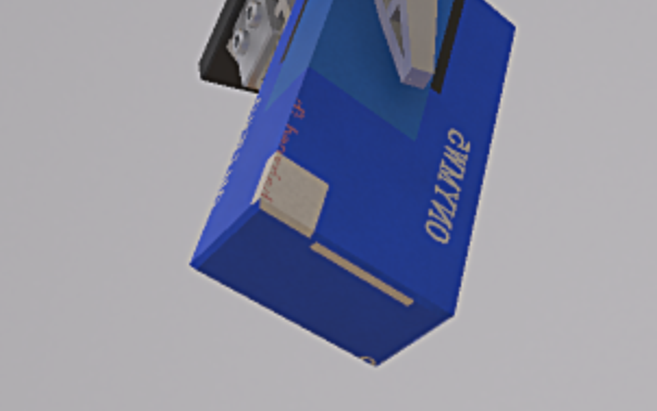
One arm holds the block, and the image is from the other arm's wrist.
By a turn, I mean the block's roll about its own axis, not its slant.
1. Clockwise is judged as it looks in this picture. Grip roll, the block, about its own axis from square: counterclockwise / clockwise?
clockwise
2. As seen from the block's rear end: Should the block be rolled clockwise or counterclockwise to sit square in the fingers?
clockwise
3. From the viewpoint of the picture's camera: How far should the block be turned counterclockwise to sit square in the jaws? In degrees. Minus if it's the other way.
10
